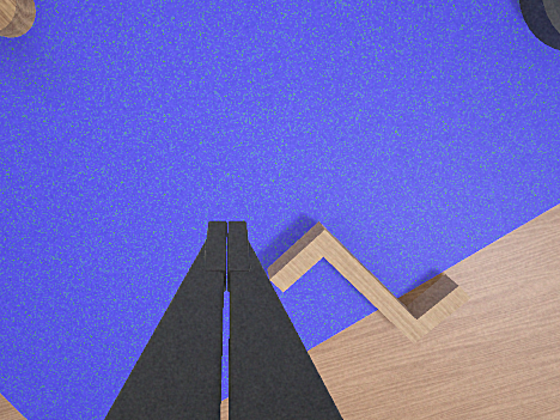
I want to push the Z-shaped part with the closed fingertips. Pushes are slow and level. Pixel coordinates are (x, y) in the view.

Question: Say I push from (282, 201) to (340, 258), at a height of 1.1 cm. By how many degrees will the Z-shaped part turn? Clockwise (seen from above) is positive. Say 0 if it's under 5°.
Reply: 0
